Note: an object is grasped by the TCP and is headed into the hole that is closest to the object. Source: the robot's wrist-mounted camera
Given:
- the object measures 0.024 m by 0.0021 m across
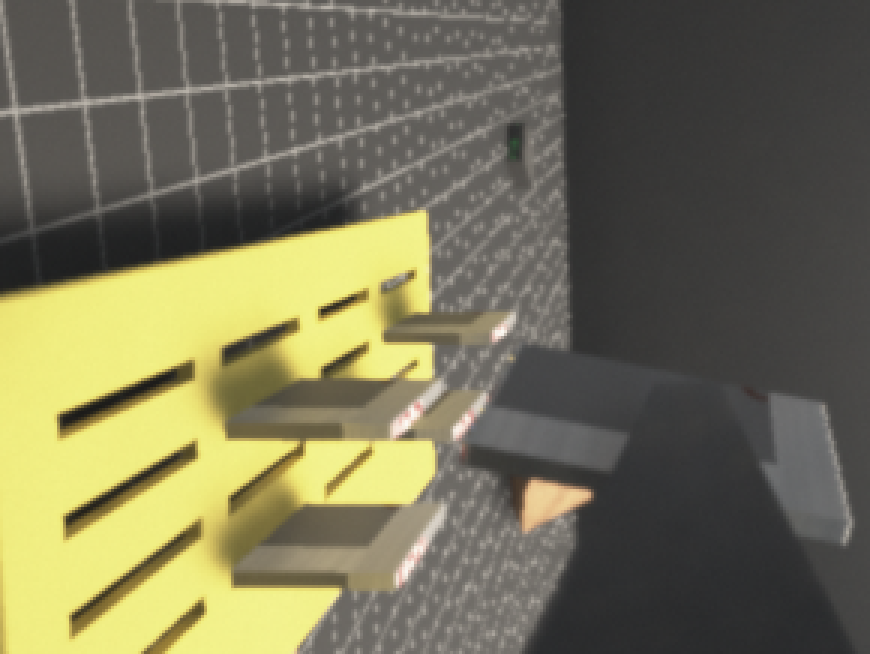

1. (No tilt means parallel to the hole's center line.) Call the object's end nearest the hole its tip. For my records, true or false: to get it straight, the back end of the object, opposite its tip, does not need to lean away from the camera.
True

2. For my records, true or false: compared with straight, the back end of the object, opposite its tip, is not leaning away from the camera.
False

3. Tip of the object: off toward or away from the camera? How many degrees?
Toward, 3°

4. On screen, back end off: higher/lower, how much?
Lower, 11°

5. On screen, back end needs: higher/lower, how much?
Higher, 11°
